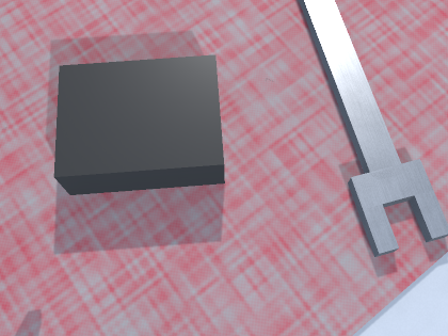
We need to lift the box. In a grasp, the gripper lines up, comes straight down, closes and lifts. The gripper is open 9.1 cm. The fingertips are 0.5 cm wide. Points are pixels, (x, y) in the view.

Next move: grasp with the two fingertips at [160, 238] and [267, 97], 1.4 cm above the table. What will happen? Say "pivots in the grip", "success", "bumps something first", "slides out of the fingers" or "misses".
slides out of the fingers
